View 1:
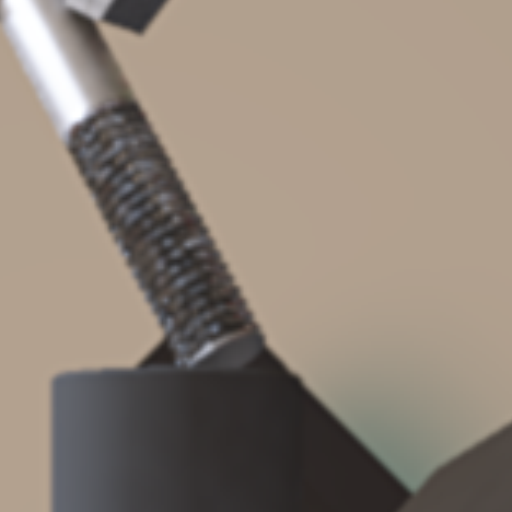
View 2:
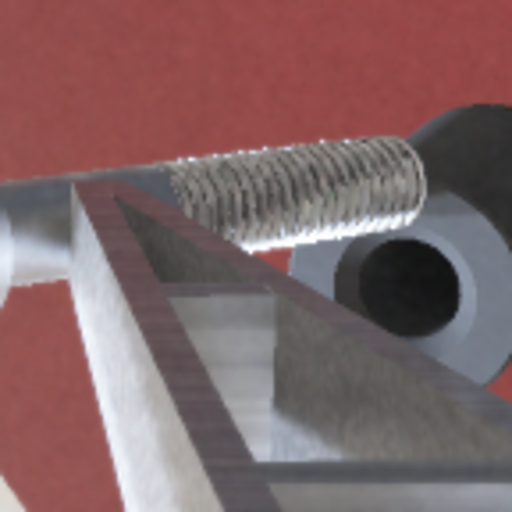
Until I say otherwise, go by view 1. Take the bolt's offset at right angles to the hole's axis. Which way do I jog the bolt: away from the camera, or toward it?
toward
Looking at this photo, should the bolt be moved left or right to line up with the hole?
It should be moved left.
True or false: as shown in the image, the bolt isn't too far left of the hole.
True
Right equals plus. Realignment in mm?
-4.3 mm
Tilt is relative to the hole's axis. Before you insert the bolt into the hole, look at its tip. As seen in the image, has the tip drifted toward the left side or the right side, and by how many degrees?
The right side, 26 degrees
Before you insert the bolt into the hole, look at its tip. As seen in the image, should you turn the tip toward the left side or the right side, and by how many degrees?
The left side, 26 degrees
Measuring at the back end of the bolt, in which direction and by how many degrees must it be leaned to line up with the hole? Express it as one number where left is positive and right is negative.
-26°
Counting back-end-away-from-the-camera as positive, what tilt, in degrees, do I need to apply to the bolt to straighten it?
-17 degrees
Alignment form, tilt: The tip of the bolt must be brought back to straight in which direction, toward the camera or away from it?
The tip must be brought back 17° away from the camera.
